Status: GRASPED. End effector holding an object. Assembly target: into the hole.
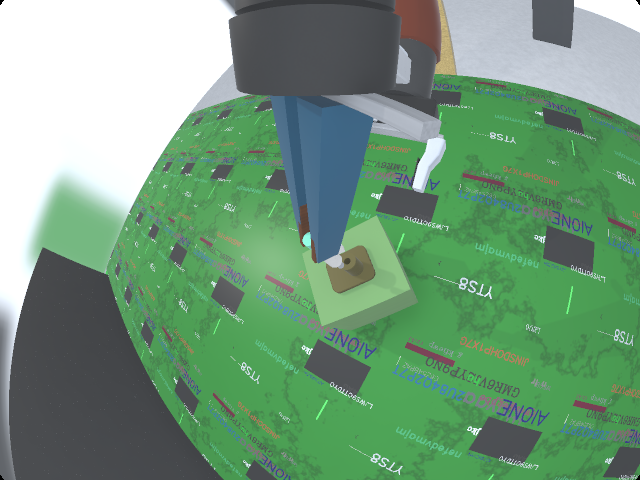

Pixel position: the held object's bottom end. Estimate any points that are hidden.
(341, 265)
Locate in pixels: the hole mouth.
(347, 261)
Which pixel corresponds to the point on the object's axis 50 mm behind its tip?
(316, 244)
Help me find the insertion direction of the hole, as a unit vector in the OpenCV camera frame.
[0.45, 0.37, 0.81]
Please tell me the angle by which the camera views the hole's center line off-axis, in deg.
28°
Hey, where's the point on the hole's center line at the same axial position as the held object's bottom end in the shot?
(344, 258)
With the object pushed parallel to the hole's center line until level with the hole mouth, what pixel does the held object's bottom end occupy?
(344, 267)
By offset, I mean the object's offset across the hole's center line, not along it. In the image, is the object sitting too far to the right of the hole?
No
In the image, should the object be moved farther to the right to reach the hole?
Yes
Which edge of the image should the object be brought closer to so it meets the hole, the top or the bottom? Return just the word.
top
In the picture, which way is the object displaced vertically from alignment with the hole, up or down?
Down
